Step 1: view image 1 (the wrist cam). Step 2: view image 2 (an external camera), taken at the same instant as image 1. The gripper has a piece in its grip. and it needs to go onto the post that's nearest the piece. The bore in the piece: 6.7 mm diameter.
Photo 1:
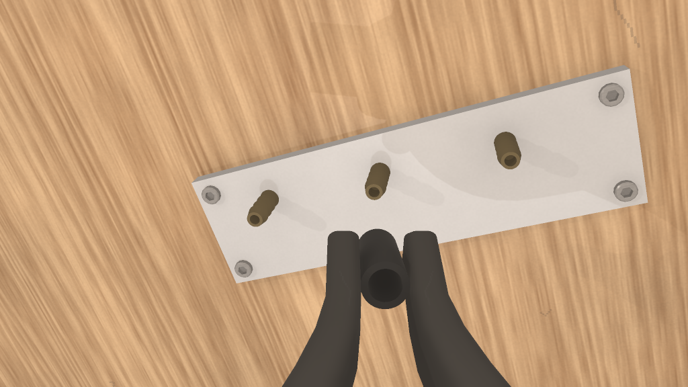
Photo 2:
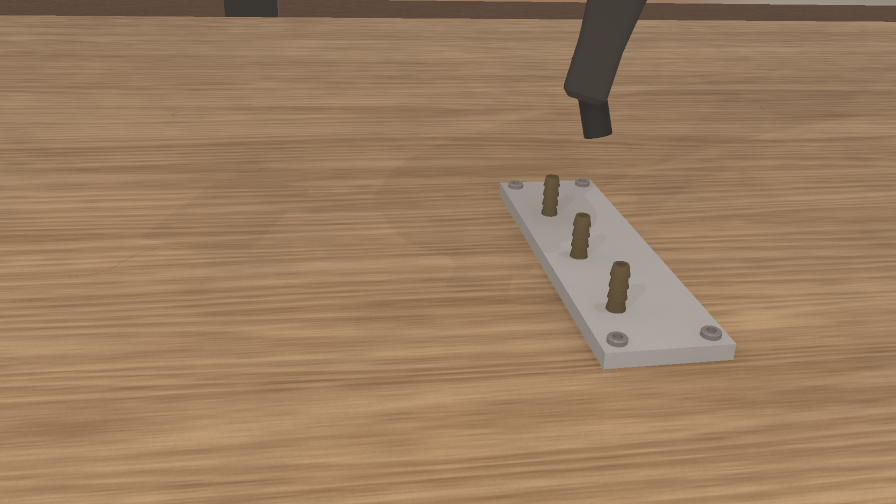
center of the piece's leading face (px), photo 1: [377, 247]
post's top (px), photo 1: [374, 192]
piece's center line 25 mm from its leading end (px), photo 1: [384, 282]
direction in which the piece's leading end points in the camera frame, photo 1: [0.00, -0.17, 0.99]
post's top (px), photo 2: [583, 215]
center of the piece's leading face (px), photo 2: [598, 136]
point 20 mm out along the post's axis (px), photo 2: [588, 160]
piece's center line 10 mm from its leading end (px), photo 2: [593, 106]
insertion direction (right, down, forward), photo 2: [-0.04, 0.90, 0.43]
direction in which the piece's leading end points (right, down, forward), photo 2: [0.19, 0.95, 0.23]
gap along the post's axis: 27.2 mm
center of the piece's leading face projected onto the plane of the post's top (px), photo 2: [589, 211]
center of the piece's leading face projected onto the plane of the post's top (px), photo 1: [388, 200]

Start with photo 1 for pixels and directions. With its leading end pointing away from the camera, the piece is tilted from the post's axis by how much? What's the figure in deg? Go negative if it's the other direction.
16

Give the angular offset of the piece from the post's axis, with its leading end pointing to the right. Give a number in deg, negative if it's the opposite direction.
-6

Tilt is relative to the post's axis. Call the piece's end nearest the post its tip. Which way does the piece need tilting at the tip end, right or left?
Right

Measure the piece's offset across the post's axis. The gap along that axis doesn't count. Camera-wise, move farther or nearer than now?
Nearer

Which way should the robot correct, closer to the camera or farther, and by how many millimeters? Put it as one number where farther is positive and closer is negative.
-1.5 mm

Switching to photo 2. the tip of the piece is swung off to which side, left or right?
right

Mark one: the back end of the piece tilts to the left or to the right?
left

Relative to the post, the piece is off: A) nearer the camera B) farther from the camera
B

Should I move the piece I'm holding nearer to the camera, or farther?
I should move it nearer.
